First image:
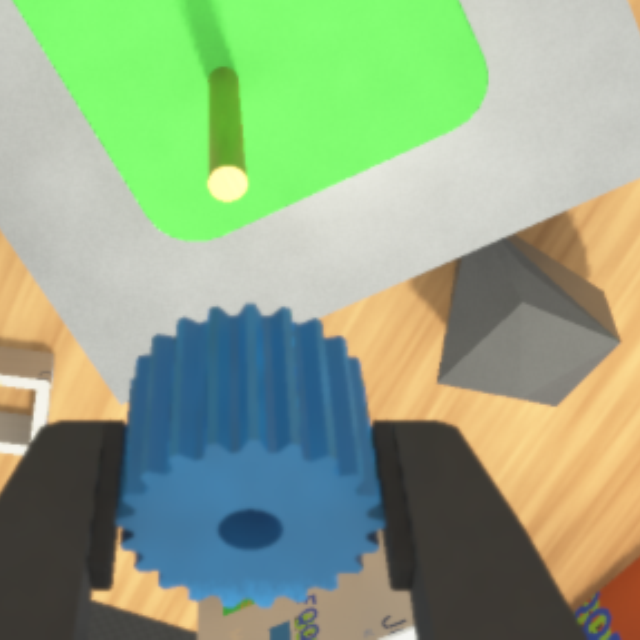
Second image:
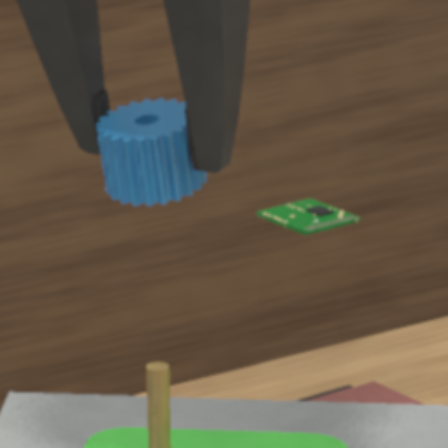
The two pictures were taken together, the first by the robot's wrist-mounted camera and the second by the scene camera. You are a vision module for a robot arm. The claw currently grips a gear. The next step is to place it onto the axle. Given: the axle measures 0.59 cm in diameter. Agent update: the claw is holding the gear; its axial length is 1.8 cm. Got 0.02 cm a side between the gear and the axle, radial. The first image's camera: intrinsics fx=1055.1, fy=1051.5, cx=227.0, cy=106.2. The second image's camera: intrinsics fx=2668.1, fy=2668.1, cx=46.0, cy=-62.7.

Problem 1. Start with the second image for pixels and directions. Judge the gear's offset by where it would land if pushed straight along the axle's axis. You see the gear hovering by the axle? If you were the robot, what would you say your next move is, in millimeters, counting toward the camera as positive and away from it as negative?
-0.9 mm
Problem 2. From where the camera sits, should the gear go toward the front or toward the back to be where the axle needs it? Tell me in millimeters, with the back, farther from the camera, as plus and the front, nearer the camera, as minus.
+0.9 mm
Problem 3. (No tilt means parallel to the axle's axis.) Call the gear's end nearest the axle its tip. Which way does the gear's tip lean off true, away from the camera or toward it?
Away
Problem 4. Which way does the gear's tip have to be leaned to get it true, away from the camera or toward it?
Toward
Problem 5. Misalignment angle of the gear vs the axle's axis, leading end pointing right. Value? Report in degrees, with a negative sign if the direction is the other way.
6
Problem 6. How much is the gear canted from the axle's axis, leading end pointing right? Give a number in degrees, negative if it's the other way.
6
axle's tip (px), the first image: (227, 183)
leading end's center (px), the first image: (247, 389)
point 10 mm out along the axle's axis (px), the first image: (229, 215)
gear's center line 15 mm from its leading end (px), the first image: (249, 506)
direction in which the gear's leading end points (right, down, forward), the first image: [0.00, -0.54, 0.84]
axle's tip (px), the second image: (157, 366)
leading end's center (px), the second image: (156, 183)
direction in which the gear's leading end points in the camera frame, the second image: [0.15, 0.93, 0.33]
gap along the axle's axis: 49.3 mm
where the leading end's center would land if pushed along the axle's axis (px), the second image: (160, 367)
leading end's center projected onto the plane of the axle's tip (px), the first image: (235, 185)
